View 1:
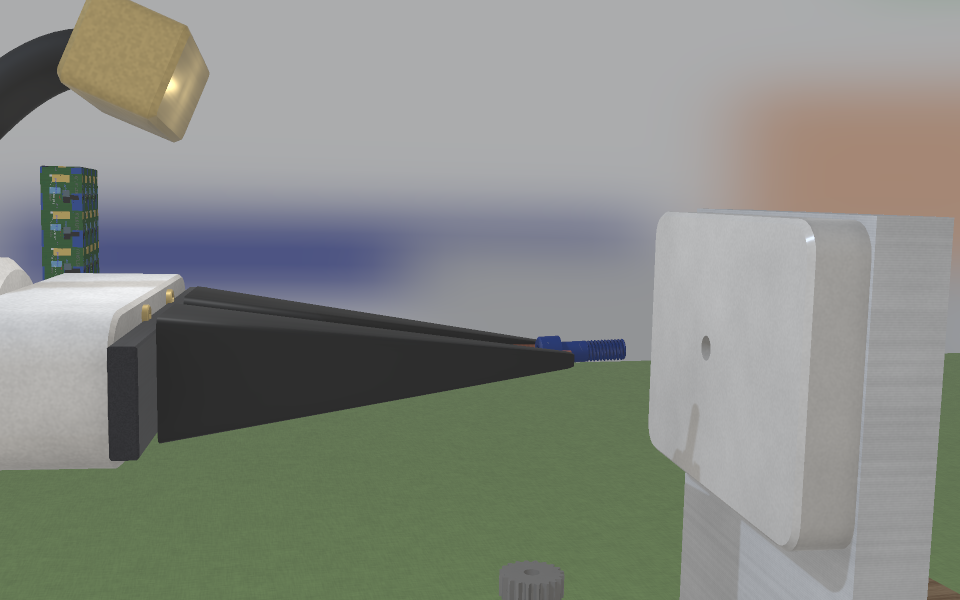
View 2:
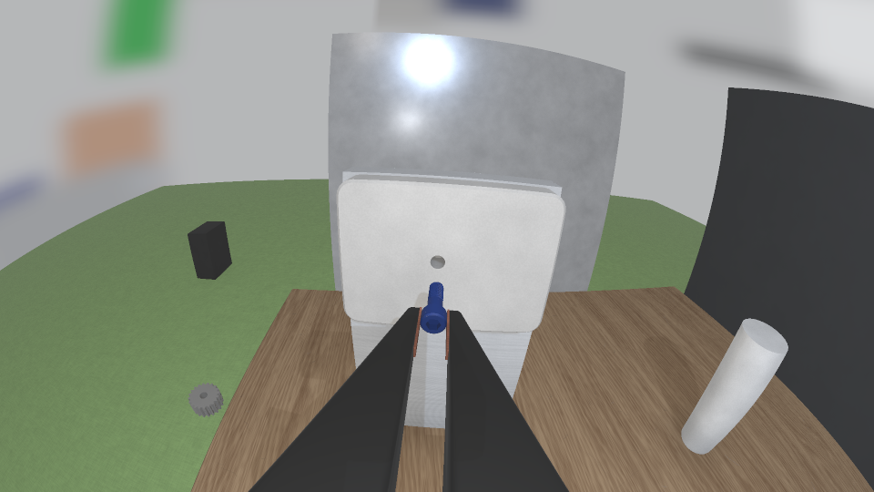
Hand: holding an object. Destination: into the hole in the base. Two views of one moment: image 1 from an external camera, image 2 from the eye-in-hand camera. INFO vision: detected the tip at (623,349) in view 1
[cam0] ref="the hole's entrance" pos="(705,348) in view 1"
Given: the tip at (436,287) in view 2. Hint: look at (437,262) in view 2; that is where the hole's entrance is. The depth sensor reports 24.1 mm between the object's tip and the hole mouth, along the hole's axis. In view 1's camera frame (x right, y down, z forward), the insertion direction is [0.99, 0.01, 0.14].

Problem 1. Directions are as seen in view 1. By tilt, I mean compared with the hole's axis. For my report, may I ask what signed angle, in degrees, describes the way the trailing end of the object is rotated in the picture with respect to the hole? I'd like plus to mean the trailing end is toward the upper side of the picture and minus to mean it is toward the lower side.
-2.8°
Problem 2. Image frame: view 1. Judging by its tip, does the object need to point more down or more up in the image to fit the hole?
down
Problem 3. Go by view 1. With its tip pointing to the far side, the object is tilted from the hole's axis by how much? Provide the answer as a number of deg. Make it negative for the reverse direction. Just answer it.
-0.6
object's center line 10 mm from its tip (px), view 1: (588,351)
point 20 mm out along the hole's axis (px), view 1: (637,348)
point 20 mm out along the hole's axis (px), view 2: (435,282)
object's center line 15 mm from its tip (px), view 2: (434,309)
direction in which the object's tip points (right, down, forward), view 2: [0.05, -0.42, 0.91]
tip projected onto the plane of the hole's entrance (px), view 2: (438,262)
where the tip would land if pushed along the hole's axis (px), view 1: (706,349)
